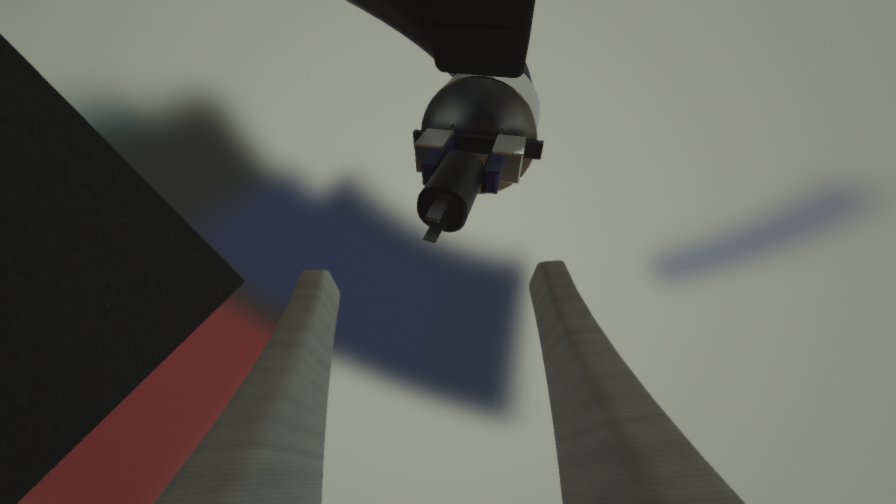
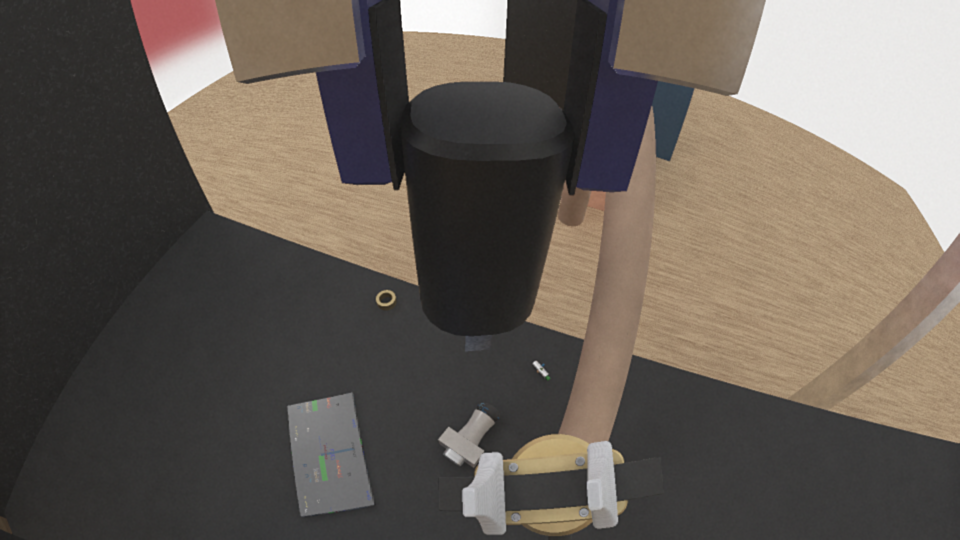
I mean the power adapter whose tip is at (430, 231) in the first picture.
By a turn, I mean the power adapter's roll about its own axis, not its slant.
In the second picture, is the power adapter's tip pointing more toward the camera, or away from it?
away

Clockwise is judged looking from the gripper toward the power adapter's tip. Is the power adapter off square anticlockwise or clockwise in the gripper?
anticlockwise
